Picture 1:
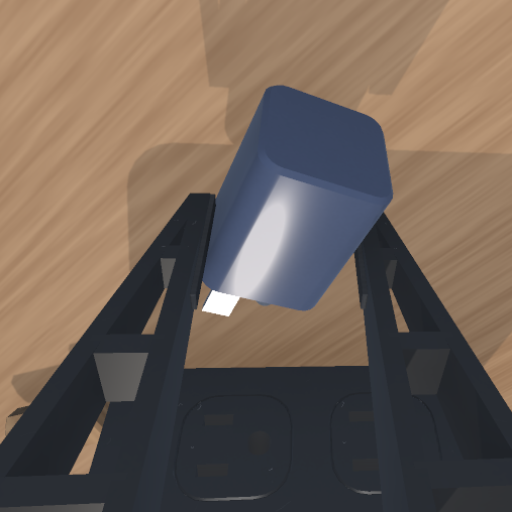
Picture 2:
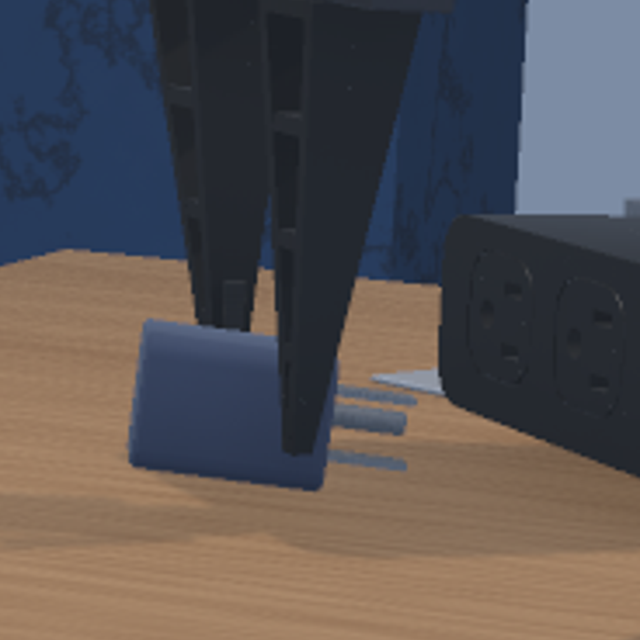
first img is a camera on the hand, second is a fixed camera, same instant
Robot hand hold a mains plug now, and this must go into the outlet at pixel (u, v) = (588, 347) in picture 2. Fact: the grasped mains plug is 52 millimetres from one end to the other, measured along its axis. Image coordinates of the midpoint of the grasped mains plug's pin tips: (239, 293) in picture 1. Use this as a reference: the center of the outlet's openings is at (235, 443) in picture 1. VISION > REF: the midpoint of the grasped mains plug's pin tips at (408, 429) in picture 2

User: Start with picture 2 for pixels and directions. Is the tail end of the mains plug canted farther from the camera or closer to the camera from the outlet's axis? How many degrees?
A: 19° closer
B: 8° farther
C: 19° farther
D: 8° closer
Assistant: C
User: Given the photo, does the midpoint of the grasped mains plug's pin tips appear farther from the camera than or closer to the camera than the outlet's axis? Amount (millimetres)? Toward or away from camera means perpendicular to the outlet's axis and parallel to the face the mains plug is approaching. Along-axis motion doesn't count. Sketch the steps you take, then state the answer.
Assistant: Picture 2: tip at (408, 429), outlet at (588, 347)
Picture 1: tip at (239, 293), outlet at (235, 443)
Let g be the gap along the axis, d the offset away from picture 2's camera, and s the offset downward in picture 2
s ≈ 15.4 mm
In picture 2 it looks 35.1 mm out along the axis: 0.88 g + 0.48 d - 0.01 s = 35.1
In picture 1 it looks 2.4 mm across the axis (right is positive): 1.0 d - 0.04 s = 2.4
Solving: g = 38.4 mm, d = 3.0 mm
Answer: farther, 3.0 mm
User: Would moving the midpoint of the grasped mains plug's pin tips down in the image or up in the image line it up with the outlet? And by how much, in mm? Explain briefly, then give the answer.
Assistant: Tip at (408, 429), outlet at (588, 347)
Gap along the axis ≈ 38.4 mm
Pushed straight in, it lands at (582, 425)
Its miss has a component of 77.9 px down in the image
Scale that way ≈ 5.05 px/mm
Offset = 77.9 / 5.05 = 15.4 mm
Answer: up, 15.4 mm
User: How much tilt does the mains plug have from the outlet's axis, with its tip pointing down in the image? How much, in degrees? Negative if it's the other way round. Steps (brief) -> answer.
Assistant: Tip at (408, 429)
50 mm back along its center line: (148, 393)
If it were straight, that would be at (165, 434)
The difference has a component of 40.8 px up in the image
At about 5.31 px/mm, that's 40.8 / 5.31 = 7.7 mm
Its tail end leans asin(7.7 / 50) = 9° that way, so its tip points down in the image
Answer: 9
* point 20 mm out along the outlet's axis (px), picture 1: (233, 398)
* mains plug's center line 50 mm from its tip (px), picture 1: (324, 146)
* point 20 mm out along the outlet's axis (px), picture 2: (498, 348)
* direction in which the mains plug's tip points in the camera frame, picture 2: [0.97, 0.12, 0.21]
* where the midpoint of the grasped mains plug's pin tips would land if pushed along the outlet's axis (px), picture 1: (242, 386)
